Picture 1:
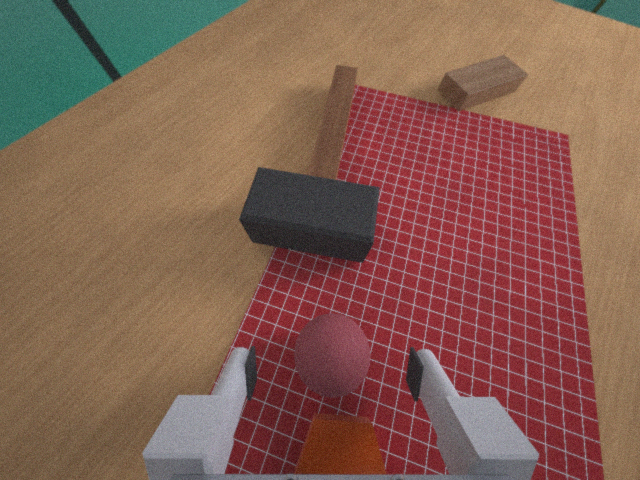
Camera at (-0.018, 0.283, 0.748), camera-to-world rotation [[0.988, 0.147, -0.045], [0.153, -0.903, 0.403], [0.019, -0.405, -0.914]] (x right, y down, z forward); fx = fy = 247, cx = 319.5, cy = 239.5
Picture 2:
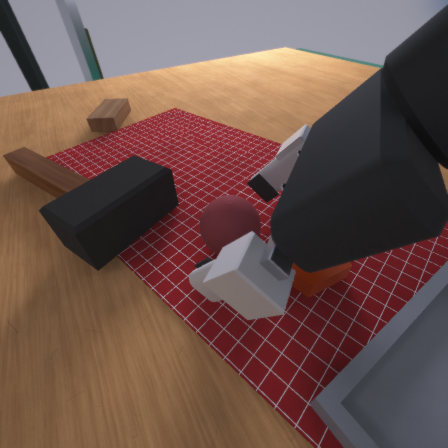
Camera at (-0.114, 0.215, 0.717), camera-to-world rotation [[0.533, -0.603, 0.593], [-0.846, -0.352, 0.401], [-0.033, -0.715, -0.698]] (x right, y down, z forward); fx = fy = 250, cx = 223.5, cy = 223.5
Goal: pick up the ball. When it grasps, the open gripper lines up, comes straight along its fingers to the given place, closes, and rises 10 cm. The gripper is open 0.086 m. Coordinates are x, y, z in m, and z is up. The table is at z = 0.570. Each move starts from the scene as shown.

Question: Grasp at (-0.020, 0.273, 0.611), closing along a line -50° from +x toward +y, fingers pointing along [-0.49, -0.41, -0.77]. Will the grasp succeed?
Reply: No

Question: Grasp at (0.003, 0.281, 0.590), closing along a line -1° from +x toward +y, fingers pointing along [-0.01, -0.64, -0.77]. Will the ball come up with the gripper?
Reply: Yes.
